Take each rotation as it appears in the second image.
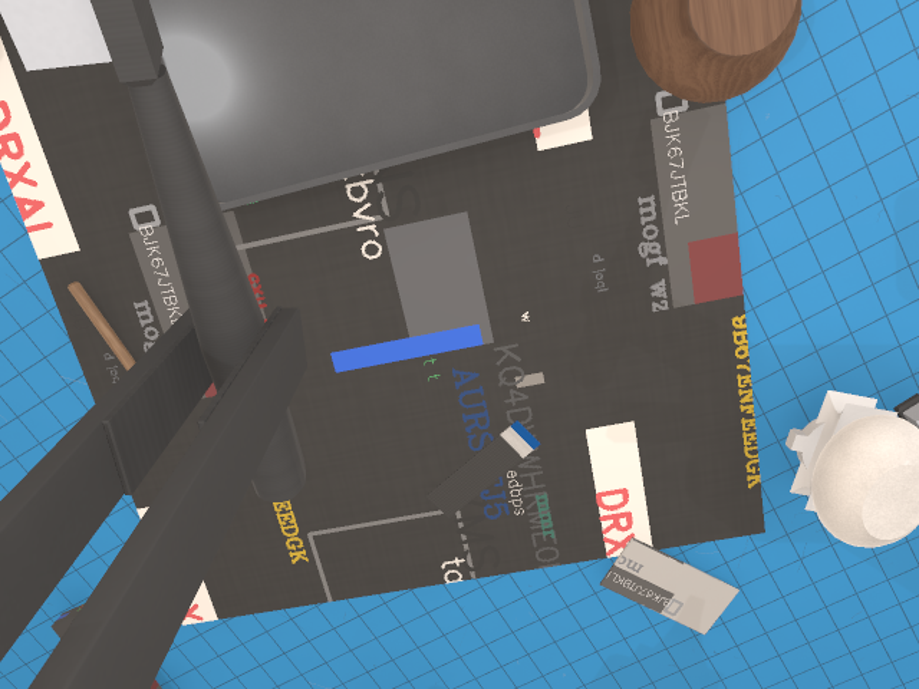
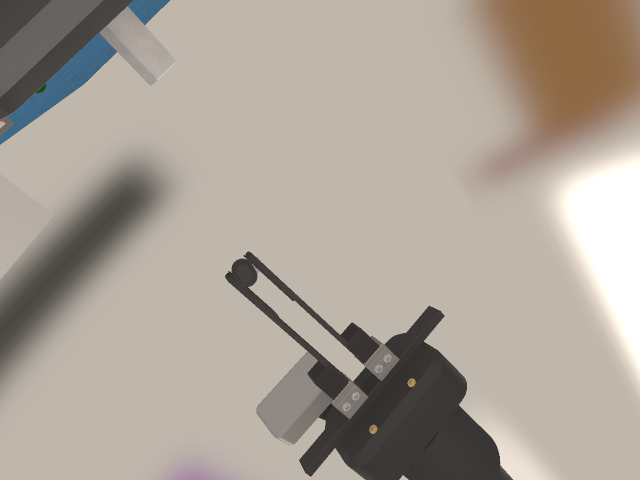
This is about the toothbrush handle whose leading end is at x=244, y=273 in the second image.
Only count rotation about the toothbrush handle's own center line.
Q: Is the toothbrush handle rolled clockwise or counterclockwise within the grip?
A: clockwise
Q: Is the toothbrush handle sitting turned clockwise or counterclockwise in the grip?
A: clockwise
